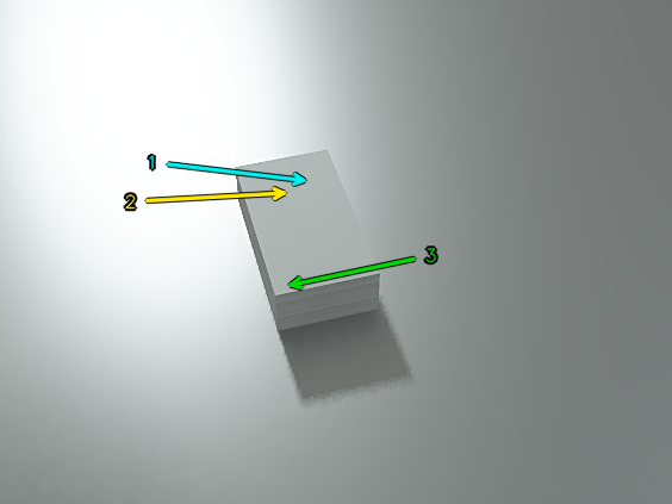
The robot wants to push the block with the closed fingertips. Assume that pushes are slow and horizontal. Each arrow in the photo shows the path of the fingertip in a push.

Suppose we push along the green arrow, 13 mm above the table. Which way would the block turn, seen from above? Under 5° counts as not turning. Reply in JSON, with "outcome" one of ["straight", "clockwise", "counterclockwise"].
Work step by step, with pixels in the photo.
The push goes from (414, 258) to (290, 284).
In the photo, it goes mostly left.
The center of mass is at (303, 235).
The push's line passes below the center of mass.
Pushing left, below the center of mass, turns it clockwise.
Answer: {"outcome": "clockwise"}
